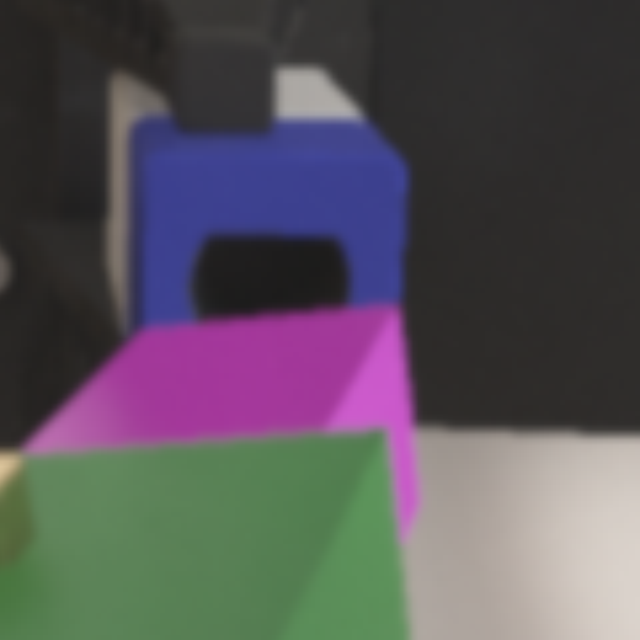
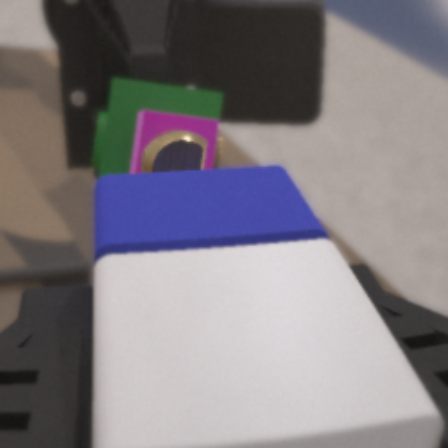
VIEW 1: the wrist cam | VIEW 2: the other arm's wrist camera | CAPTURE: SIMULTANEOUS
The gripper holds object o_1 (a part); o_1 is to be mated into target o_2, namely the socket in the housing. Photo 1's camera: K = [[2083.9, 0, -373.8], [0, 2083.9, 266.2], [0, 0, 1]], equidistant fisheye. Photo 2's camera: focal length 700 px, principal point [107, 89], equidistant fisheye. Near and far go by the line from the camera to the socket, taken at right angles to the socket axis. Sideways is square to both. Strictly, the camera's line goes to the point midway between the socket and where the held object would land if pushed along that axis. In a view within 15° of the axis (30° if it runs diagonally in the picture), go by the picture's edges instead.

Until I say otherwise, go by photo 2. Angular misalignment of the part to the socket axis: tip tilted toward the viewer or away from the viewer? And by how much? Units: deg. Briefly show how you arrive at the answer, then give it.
Tip at [182, 170]
50 mm back along its center line: [160, 152]
If it were straight, that would be at [152, 71]
The difference has a component of 75.8 px away from the viewer
At about 4.84 px/mm, that's 75.8 / 4.84 = 15.7 mm
Its rear end leans asin(15.7 / 50) = 18° that way, so its tip points toward the viewer
So: toward, 18°

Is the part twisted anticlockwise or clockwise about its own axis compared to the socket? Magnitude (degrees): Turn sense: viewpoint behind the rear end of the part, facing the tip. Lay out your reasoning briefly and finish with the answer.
Across its tip, its midline runs from [178, 200] to [187, 140]
Matched to the socket, that would run from [184, 200] to [181, 140]
So it's rolled about 11° anticlockwise
So: anticlockwise, 11°

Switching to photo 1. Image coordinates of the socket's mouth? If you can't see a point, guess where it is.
[270, 285]

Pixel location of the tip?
[322, 353]

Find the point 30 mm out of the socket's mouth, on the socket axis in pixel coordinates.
[335, 427]

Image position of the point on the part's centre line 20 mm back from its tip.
[256, 454]

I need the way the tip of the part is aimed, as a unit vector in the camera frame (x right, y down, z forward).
[0.48, -0.22, 0.85]

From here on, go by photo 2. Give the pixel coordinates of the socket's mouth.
[192, 254]

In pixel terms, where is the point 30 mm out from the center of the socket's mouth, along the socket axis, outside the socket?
[165, 148]

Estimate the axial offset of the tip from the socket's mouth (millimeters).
20.4 mm

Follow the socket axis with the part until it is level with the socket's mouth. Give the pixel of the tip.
[206, 248]

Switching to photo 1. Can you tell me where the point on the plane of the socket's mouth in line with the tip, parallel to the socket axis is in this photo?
[279, 266]

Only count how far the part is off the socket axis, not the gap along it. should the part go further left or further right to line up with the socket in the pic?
further left

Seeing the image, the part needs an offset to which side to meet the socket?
The left
